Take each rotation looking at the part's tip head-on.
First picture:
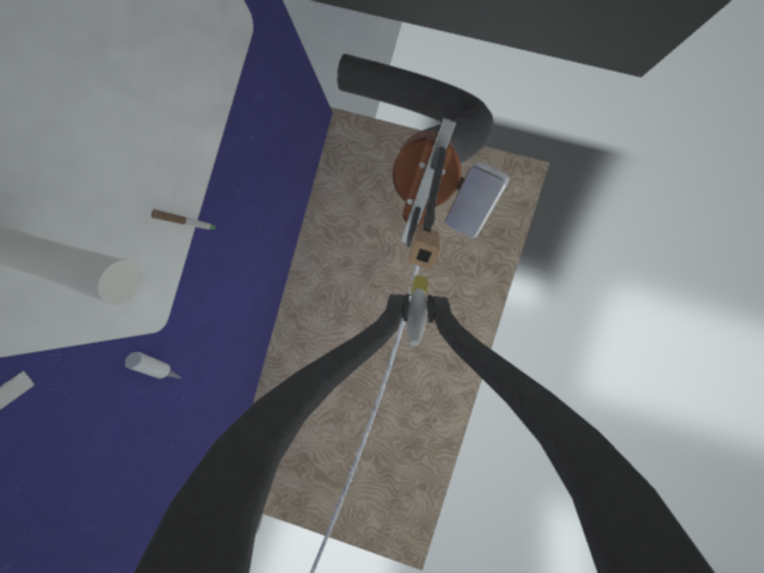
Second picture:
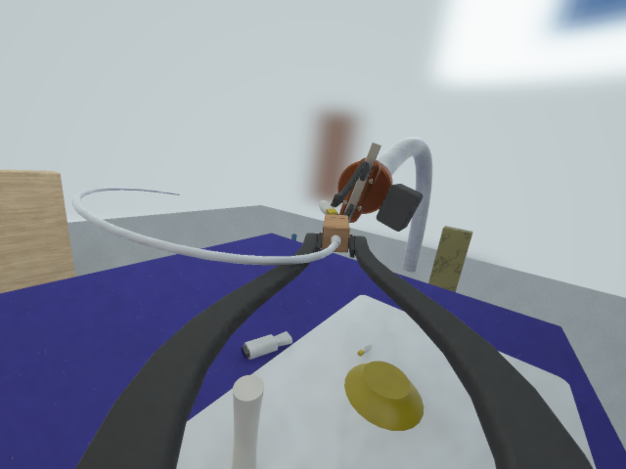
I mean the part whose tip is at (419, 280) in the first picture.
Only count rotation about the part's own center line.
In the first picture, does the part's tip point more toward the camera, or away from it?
away
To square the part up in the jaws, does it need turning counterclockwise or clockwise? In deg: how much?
15 degrees clockwise
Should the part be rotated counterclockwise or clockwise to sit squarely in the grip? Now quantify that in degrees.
15 degrees clockwise
